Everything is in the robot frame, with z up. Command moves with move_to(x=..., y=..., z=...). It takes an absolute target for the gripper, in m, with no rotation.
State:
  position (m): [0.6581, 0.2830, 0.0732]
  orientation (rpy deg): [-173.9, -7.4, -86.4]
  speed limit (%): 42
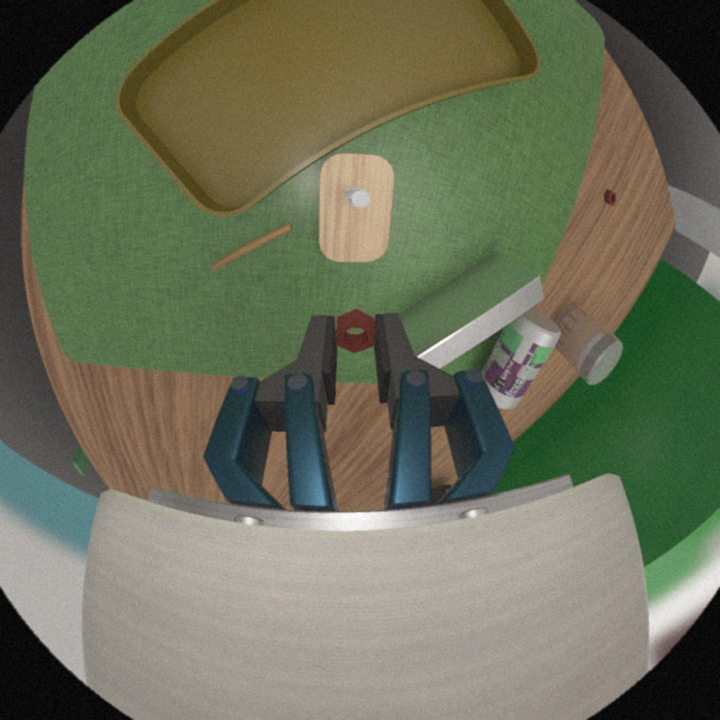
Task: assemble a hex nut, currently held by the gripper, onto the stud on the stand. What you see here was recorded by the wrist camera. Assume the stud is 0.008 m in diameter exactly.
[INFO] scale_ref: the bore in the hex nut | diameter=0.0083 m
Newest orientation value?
[-173.9, -7.4, -86.4]

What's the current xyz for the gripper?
[0.6581, 0.2830, 0.0732]
